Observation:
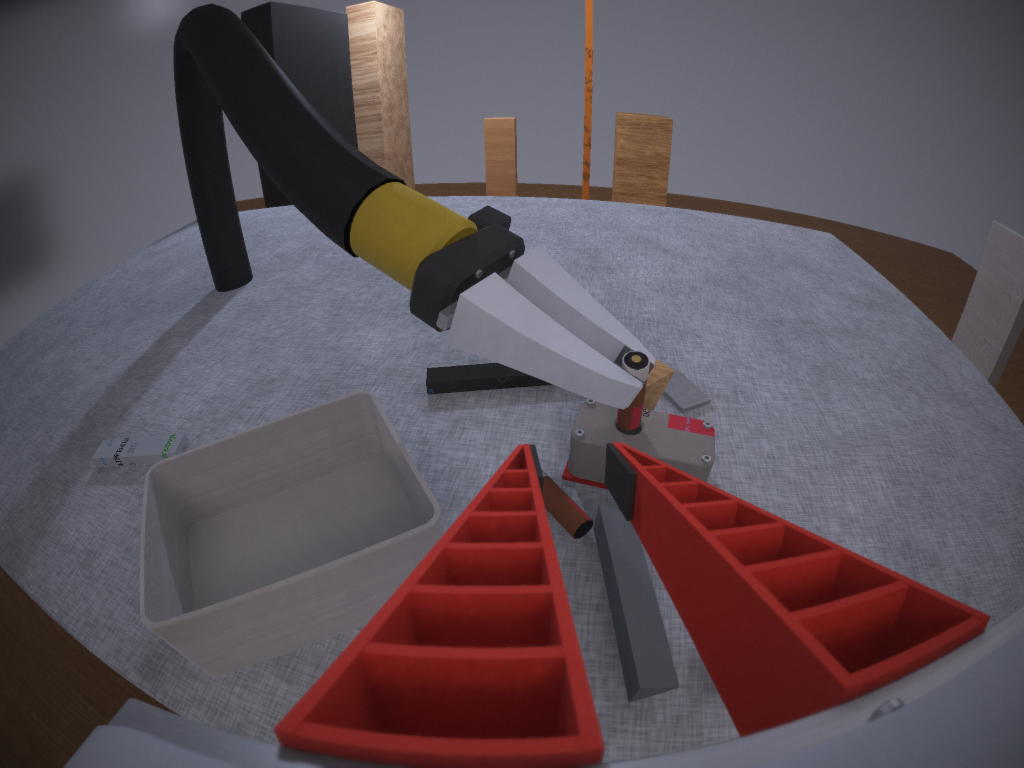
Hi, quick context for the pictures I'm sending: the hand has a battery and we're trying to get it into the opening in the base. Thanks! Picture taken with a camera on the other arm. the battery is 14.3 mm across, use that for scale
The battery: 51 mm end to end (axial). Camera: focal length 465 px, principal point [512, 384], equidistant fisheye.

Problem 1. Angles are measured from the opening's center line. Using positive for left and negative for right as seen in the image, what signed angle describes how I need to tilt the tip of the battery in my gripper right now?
2°

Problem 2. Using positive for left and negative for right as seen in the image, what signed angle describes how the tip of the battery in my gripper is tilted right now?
-2°

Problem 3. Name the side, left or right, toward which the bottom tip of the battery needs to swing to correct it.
left

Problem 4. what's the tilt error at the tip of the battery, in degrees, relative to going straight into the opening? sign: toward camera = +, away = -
-13°
